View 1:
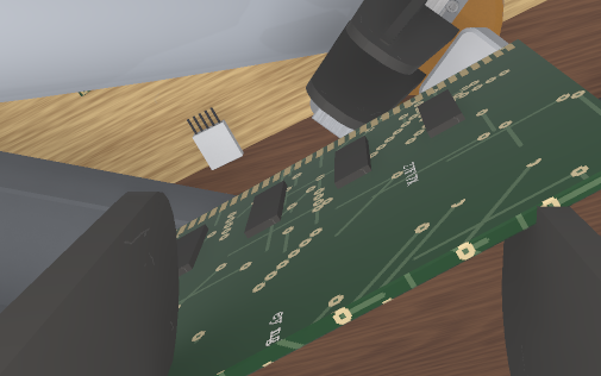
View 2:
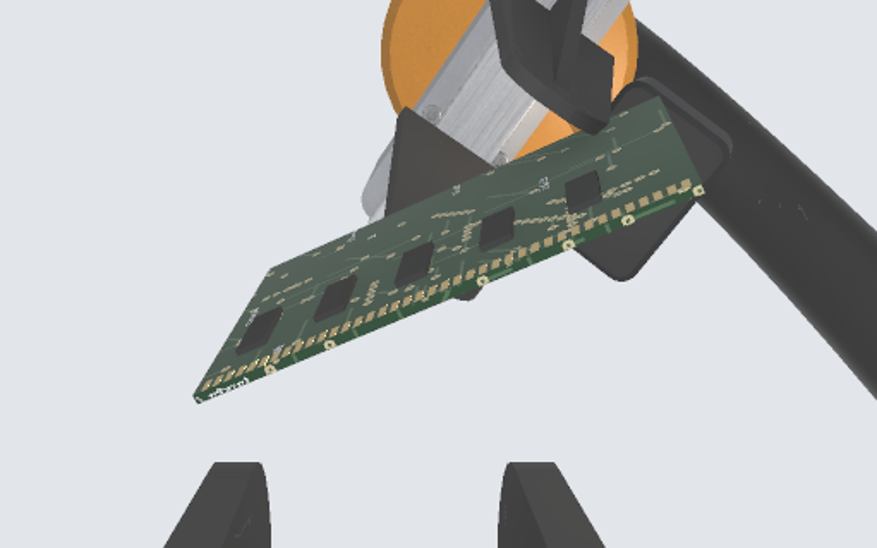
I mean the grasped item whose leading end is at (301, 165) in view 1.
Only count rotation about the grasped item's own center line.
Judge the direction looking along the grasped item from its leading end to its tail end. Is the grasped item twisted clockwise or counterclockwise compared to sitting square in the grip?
clockwise
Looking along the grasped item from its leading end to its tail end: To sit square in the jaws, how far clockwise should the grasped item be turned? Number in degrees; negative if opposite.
-30
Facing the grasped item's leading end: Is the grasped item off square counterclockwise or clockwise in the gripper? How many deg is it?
clockwise, 30°
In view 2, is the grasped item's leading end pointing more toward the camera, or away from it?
toward
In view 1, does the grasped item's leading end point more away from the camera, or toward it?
away
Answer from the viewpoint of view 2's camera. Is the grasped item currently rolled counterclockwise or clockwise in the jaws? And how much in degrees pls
clockwise, 30°
